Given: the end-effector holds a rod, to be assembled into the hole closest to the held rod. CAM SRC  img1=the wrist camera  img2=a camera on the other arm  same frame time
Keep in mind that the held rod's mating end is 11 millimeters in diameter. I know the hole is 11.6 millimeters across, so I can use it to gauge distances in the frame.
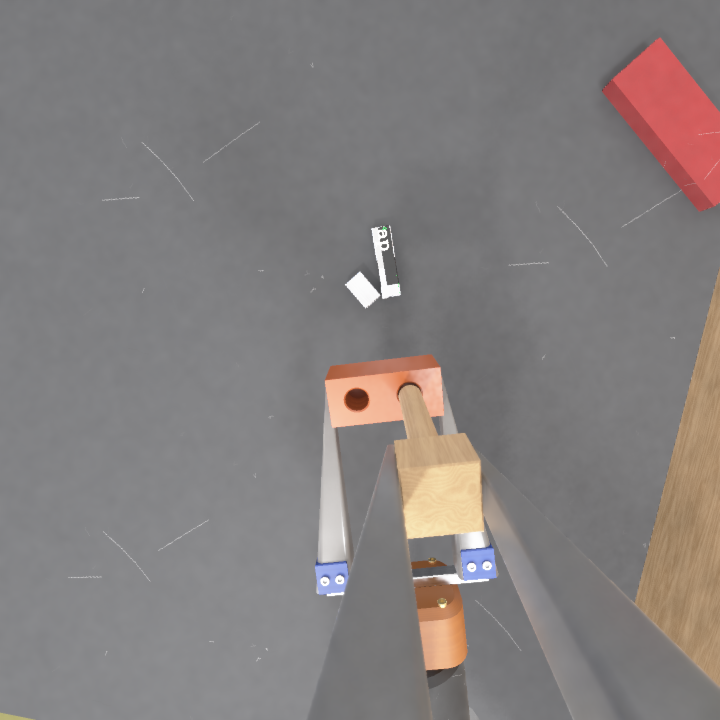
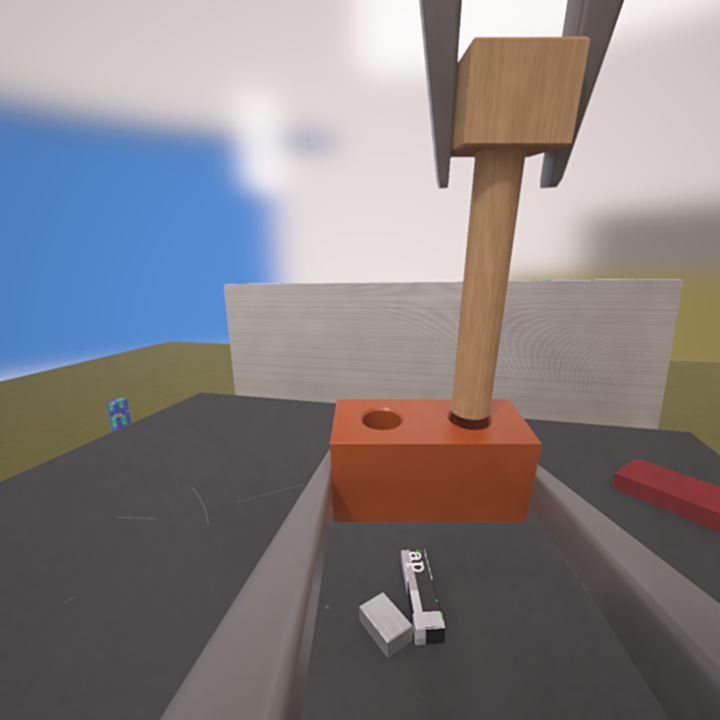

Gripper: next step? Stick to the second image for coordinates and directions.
It's lined up and straight, so slide it straight in.
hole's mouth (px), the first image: x=409, y=394
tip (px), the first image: x=410, y=396
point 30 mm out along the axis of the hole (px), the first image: x=417, y=418
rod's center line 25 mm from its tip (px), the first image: x=416, y=416
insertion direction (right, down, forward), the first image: [0.00, -0.25, 0.97]
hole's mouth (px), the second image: x=469, y=418
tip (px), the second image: x=470, y=409
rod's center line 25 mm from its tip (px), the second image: x=479, y=327
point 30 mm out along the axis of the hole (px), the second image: x=481, y=320
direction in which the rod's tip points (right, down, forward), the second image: [0.00, 0.92, 0.38]
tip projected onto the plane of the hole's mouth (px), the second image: x=469, y=417
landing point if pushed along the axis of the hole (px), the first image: x=409, y=394
